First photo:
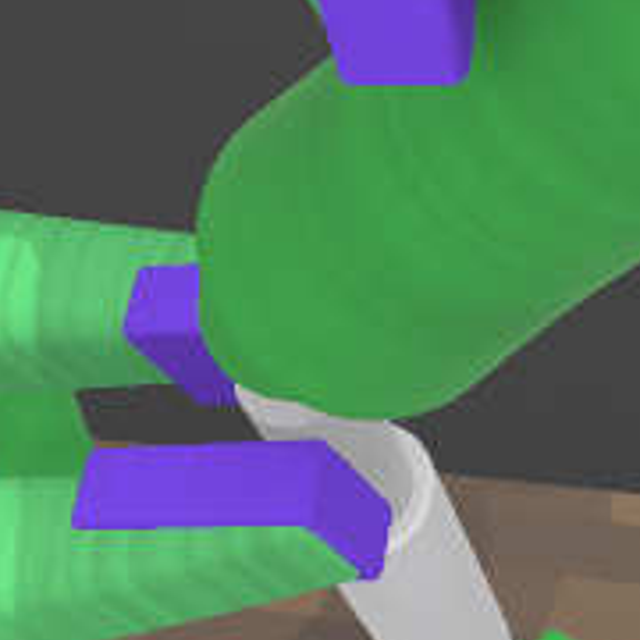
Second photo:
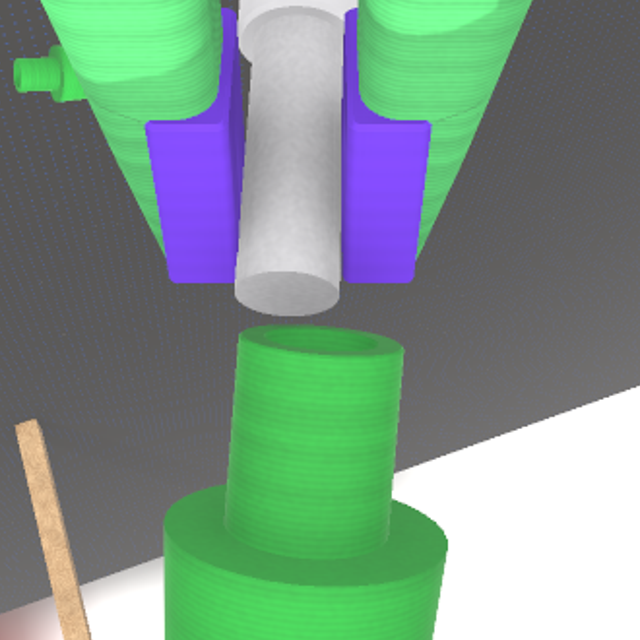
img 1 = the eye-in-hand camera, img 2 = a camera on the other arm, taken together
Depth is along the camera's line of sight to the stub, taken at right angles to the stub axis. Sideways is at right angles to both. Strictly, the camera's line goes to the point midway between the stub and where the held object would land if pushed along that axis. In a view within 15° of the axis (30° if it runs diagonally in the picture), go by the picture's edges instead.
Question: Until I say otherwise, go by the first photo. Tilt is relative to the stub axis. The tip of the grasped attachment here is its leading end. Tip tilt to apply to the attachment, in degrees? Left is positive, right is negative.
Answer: -24°

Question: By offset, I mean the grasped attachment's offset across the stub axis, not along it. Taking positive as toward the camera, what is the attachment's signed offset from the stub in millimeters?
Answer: -3 mm

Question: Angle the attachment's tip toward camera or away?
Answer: toward

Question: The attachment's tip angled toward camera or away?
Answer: away

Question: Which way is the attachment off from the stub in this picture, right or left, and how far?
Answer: Right, 2 mm
